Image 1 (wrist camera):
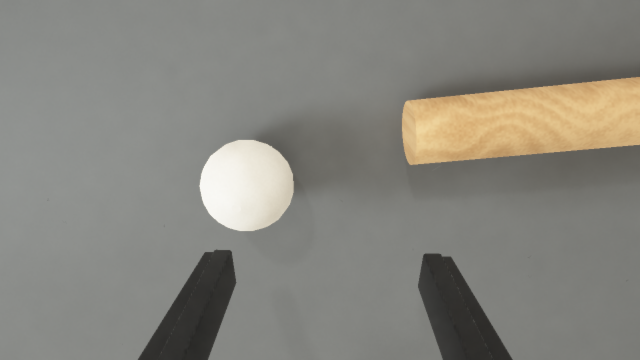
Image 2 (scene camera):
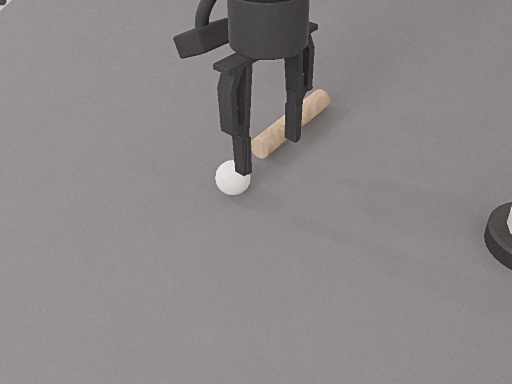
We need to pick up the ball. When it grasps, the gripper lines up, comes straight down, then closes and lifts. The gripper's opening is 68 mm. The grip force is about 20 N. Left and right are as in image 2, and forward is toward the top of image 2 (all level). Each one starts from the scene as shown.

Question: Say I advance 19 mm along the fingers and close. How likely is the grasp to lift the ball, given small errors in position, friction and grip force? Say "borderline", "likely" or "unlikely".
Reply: unlikely

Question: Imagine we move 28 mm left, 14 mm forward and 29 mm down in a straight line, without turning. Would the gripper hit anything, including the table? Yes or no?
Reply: Yes

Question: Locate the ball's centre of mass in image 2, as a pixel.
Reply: (232, 177)

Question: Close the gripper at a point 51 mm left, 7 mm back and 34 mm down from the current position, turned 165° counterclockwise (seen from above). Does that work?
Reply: Yes.

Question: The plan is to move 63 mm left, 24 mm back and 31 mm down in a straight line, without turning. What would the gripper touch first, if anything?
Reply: The ball

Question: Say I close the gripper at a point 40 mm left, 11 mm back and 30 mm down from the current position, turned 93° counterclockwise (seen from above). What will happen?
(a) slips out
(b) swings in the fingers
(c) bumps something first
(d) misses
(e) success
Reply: e

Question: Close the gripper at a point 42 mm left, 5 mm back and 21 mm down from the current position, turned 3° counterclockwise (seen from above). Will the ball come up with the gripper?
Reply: Yes

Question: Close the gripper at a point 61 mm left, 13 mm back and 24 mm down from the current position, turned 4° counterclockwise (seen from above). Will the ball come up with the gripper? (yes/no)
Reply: no

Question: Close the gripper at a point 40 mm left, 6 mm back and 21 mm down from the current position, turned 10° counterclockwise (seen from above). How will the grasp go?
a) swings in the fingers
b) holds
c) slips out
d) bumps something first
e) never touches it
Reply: b

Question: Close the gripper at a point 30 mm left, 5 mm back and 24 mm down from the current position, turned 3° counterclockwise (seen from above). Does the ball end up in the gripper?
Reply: Yes
